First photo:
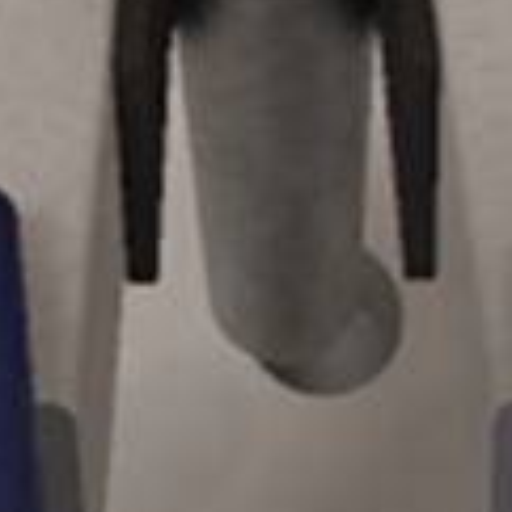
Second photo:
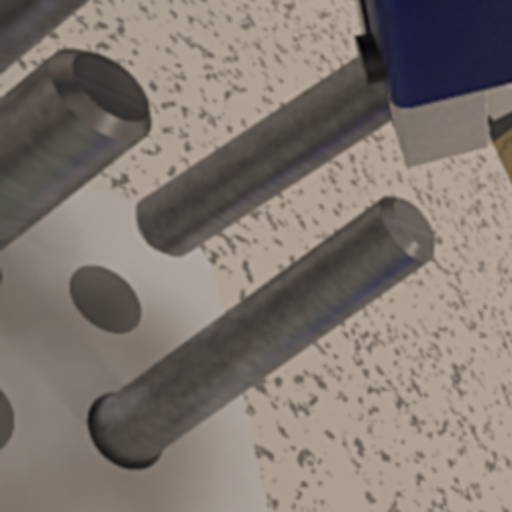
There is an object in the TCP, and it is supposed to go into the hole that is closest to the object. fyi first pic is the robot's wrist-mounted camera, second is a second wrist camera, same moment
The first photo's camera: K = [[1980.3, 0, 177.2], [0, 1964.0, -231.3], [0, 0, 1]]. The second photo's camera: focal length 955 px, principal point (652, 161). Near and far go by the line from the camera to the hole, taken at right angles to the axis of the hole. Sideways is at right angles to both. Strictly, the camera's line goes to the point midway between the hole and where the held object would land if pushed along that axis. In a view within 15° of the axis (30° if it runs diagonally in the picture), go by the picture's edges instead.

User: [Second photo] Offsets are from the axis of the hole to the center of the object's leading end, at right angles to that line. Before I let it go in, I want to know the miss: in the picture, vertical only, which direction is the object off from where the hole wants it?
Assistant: Up
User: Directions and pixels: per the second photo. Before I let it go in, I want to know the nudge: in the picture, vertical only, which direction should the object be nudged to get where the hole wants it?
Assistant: Down
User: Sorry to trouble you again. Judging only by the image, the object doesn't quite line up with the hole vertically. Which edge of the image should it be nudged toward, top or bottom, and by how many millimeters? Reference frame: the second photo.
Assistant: Bottom, 2.9 mm
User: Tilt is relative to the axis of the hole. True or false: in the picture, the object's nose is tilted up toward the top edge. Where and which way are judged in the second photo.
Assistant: True
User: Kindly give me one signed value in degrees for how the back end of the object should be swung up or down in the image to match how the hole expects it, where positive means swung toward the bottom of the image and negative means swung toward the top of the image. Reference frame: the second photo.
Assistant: -4°
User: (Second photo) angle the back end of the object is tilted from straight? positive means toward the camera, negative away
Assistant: -4°
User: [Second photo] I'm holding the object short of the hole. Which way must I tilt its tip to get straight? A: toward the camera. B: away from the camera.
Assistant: B
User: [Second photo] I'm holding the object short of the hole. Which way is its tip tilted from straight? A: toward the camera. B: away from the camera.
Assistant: A
